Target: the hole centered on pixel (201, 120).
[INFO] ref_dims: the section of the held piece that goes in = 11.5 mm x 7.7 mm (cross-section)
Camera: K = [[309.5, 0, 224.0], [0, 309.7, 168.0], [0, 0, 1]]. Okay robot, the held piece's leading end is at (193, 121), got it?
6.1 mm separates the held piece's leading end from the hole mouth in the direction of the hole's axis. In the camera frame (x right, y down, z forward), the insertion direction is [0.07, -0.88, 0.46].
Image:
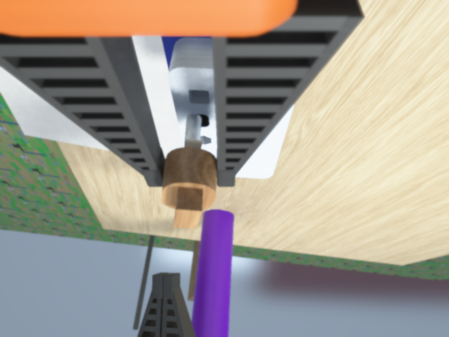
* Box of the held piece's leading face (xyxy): [186, 114, 201, 127]
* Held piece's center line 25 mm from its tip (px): (190, 161)
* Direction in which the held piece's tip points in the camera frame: [0.00, -0.86, 0.51]
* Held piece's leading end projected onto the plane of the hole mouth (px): (194, 111)
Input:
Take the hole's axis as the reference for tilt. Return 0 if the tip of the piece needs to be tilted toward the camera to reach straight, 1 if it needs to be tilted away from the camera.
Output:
0
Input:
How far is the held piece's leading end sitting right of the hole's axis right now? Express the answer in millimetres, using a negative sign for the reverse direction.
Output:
-4.4
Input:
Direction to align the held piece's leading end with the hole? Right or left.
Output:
Right
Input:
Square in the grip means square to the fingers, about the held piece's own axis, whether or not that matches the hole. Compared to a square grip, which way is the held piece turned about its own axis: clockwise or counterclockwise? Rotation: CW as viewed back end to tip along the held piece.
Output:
Clockwise
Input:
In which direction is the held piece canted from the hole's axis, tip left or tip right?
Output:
Left
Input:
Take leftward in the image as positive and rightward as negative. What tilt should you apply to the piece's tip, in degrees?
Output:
-4°
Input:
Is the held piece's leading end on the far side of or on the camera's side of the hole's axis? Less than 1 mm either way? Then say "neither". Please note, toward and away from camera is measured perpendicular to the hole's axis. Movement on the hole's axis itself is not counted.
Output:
Camera's side
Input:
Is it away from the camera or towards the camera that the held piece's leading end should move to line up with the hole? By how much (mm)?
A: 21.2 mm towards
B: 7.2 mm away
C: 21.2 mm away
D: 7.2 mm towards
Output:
B
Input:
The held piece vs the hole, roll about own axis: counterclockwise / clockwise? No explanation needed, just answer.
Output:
Clockwise
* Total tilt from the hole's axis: 5°
